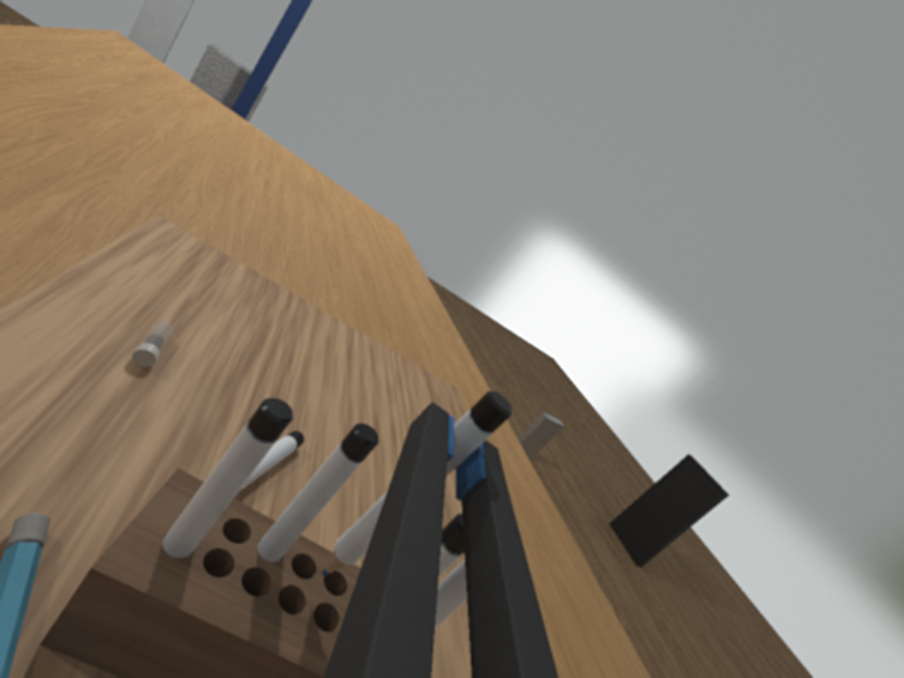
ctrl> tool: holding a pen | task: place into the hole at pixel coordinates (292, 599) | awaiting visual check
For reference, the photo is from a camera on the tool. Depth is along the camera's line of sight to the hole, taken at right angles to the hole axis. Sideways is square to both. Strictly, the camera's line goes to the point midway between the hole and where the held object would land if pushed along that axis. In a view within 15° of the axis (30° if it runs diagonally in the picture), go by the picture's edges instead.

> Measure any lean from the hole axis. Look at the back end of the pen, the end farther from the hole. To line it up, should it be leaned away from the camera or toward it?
Away

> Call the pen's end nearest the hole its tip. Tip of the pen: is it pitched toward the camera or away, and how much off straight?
Away, 1.8°

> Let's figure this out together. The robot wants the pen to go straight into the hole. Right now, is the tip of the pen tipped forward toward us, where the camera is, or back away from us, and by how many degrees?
Back away from us, 1.8 degrees.

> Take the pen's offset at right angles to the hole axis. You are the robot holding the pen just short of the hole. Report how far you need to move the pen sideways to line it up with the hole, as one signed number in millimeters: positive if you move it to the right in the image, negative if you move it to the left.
-2 mm

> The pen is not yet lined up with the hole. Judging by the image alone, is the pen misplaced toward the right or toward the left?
Toward the right

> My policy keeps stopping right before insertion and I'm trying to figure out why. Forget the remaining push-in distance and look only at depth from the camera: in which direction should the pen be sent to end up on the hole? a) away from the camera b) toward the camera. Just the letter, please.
b

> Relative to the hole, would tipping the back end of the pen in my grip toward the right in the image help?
No

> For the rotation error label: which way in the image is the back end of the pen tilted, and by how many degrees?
Right, 2.8°
